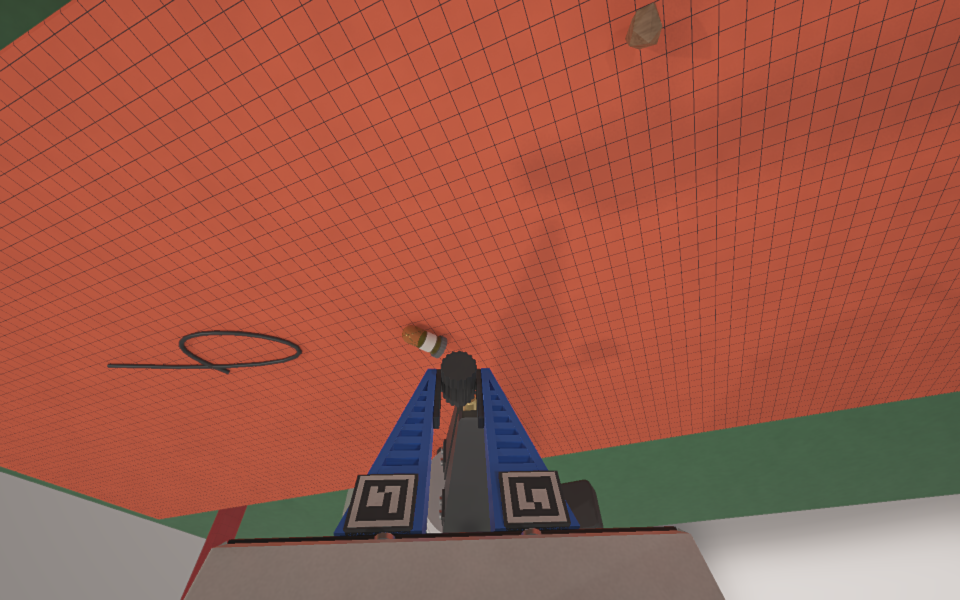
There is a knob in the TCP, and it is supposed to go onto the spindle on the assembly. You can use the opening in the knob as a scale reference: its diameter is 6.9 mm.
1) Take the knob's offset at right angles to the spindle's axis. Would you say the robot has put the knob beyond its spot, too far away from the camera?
No
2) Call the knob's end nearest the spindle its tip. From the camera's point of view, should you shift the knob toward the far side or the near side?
The far side
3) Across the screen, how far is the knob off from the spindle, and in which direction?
5.1 mm to the left
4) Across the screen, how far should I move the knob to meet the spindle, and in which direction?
5.1 mm to the right
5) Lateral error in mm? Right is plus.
-5.1 mm
